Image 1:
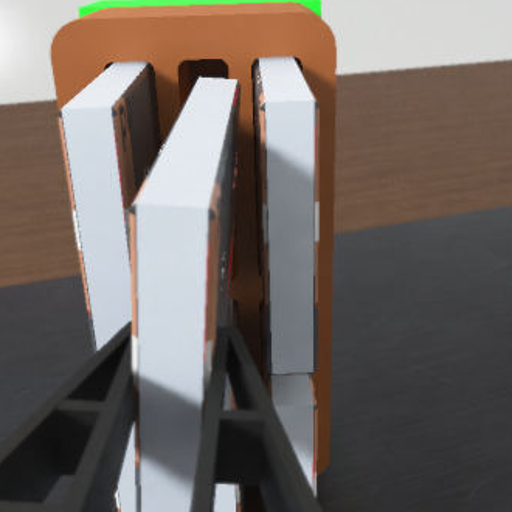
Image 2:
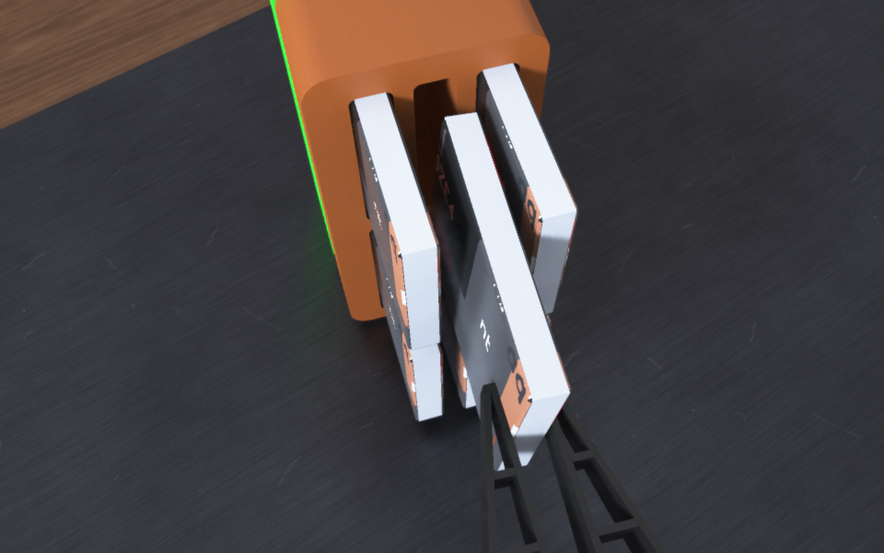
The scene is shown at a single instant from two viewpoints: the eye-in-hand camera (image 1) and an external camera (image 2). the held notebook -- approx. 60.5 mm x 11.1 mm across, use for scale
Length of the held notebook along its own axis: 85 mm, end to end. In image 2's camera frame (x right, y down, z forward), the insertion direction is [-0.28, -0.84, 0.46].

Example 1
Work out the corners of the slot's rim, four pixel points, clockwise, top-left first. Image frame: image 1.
(176, 60), (228, 58), (238, 280), (193, 282)
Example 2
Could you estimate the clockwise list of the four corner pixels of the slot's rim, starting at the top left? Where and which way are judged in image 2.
(412, 86), (457, 75), (456, 198), (420, 207)
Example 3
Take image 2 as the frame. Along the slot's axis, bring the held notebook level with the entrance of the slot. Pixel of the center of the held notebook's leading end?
(441, 151)
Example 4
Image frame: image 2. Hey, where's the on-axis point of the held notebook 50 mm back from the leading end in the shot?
(494, 321)
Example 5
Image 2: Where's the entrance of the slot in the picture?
(436, 148)
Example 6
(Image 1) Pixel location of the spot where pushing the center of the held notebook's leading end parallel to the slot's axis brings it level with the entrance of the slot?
(215, 184)
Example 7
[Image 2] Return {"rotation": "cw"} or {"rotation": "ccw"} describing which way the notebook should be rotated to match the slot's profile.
{"rotation": "ccw"}
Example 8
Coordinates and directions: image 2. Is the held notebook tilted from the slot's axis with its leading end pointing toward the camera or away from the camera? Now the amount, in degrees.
toward, 1 deg
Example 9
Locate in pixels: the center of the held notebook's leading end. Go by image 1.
(214, 197)
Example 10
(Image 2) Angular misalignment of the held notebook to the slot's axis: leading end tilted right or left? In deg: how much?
right, 2 deg
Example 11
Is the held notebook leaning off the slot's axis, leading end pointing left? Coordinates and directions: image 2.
no
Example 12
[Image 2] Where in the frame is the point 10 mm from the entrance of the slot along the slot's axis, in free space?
(445, 173)
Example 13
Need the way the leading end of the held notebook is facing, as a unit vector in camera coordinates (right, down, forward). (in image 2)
[-0.24, -0.86, 0.45]
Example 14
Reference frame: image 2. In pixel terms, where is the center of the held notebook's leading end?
(450, 177)
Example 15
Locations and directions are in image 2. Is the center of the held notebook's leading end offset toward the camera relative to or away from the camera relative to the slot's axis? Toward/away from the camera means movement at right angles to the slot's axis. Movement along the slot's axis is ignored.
away
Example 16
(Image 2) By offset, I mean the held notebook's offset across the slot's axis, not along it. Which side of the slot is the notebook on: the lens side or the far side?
the far side
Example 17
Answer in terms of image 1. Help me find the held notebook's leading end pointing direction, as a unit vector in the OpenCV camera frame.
[0.01, -0.43, 0.90]
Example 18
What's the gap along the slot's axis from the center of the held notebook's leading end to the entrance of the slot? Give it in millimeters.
10.5 mm
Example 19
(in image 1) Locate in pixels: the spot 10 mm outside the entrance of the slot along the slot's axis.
(208, 189)
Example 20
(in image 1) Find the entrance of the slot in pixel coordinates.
(209, 178)
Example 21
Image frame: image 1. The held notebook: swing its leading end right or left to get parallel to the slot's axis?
left
